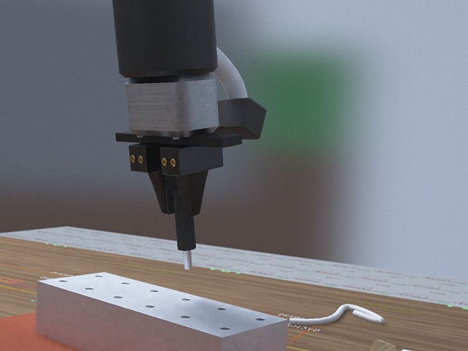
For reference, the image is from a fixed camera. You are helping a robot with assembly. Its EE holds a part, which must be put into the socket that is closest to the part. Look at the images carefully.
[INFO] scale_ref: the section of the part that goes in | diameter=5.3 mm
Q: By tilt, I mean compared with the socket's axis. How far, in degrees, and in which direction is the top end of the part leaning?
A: 7° to the left

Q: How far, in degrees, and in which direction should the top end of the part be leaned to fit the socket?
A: 7° to the right

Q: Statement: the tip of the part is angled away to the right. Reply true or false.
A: true

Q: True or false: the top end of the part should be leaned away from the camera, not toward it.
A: True

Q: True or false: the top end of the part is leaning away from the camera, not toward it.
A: False

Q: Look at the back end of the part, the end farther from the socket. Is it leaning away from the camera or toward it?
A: Toward it
